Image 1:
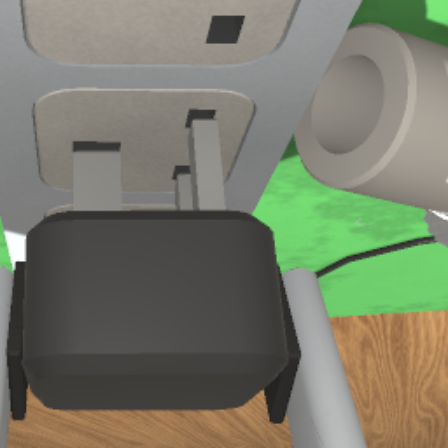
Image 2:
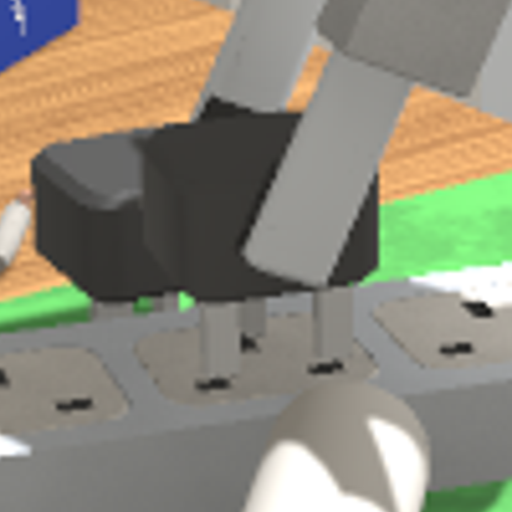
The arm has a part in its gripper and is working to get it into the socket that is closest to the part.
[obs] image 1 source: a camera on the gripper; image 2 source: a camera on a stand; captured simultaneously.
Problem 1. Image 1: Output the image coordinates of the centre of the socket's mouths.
(138, 147)
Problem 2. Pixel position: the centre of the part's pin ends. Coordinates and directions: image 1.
(139, 154)
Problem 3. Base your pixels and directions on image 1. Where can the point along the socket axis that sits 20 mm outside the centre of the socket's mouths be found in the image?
(141, 255)
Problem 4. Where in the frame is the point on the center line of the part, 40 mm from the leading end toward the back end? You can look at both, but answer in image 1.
(149, 391)
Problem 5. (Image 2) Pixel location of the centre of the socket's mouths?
(254, 357)
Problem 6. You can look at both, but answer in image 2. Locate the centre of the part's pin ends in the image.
(262, 346)
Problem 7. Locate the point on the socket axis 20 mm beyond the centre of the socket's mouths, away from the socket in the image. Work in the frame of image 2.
(253, 258)
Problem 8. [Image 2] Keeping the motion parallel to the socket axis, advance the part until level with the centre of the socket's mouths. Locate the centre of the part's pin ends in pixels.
(262, 356)
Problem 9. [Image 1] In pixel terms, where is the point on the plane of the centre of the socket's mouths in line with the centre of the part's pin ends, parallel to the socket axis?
(139, 143)
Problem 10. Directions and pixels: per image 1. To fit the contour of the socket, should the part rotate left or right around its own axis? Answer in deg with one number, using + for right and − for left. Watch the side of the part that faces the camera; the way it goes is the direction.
0
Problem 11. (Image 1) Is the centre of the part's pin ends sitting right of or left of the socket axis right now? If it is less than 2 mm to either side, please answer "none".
none
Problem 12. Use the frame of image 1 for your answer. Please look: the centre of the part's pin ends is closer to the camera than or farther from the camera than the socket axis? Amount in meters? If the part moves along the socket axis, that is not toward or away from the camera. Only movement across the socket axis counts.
closer, 0.0015 m
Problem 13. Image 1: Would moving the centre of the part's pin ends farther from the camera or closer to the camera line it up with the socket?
farther
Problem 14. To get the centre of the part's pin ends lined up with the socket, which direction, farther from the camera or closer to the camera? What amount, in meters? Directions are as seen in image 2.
closer, 0.0004 m
